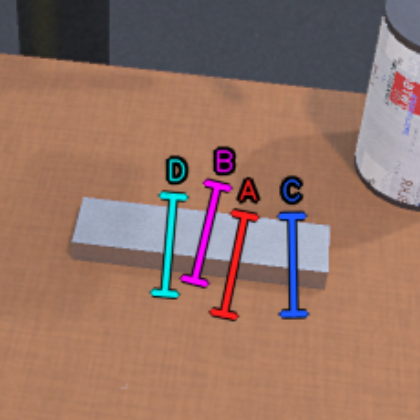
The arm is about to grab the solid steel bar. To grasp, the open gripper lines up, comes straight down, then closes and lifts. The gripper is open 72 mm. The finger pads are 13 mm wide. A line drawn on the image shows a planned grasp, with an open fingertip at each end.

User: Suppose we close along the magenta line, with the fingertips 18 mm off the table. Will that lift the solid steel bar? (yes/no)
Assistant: no
